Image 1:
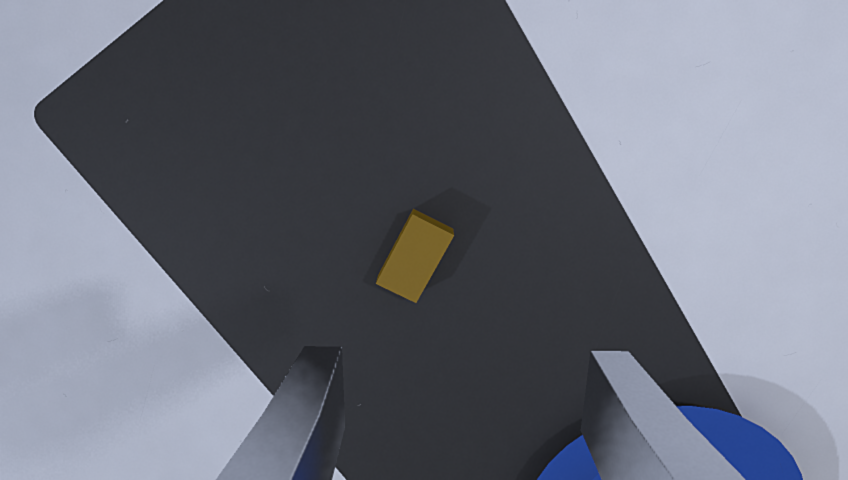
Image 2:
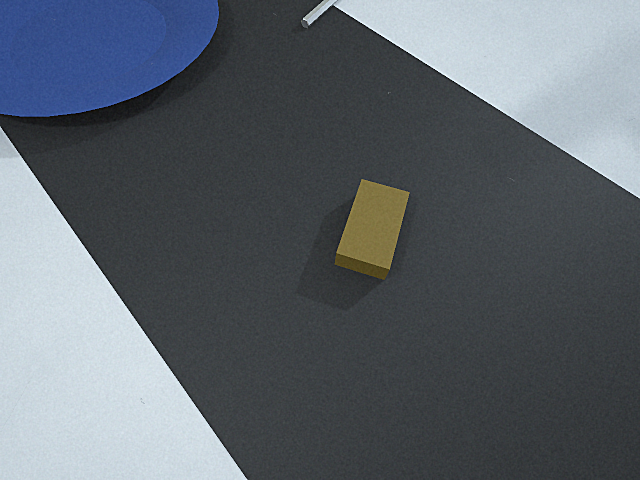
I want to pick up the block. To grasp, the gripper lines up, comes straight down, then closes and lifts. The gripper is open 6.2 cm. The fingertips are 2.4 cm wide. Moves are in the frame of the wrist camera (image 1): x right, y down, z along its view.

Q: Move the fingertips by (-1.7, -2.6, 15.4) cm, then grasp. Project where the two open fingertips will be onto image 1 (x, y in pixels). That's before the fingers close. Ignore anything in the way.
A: (356, 260) and (467, 262)

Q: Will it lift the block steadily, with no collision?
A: Yes

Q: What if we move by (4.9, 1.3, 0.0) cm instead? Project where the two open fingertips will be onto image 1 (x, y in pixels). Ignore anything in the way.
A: (533, 440) and (776, 444)

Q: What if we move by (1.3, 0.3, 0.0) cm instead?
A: (394, 400) and (636, 405)

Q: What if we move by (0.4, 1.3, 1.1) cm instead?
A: (364, 425) and (587, 429)
